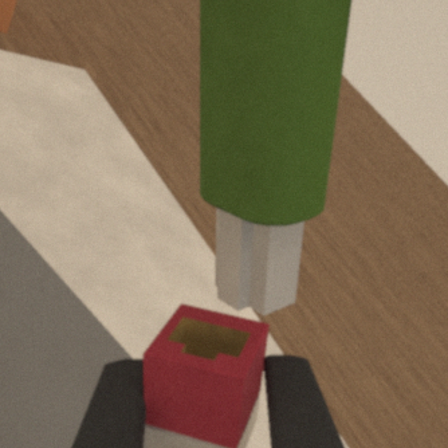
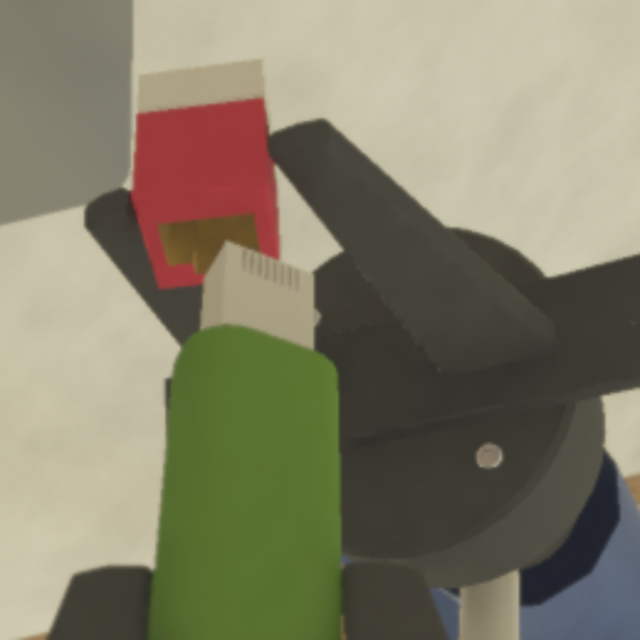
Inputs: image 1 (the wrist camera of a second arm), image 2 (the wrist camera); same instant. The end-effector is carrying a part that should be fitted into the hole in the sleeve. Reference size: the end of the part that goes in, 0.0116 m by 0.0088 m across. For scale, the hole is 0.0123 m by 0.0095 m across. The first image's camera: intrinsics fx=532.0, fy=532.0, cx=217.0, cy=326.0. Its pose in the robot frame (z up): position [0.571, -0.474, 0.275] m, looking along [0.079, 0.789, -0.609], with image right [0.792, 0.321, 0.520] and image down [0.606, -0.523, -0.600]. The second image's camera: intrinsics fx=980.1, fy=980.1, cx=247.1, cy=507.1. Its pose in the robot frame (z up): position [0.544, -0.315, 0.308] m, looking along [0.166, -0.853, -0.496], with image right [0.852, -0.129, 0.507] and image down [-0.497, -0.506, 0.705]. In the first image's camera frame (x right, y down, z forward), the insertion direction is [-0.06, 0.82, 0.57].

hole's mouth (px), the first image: (209, 336)
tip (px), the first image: (254, 295)
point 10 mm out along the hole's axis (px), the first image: (212, 284)
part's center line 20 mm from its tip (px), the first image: (262, 168)
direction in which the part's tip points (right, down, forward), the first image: [-0.02, 0.84, 0.54]
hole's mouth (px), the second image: (209, 240)
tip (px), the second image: (259, 274)
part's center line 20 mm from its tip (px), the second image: (254, 405)
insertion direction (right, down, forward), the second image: [-0.02, -0.86, 0.51]
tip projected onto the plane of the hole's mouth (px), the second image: (257, 223)
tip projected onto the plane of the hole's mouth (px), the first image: (249, 339)
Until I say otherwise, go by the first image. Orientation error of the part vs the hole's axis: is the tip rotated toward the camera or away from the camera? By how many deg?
1.9 degrees toward
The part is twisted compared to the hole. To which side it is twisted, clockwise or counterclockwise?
Clockwise
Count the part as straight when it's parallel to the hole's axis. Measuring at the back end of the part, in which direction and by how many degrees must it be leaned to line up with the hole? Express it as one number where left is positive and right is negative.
-2.2°
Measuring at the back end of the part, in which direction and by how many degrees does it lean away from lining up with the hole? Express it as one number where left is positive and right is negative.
+2.2°
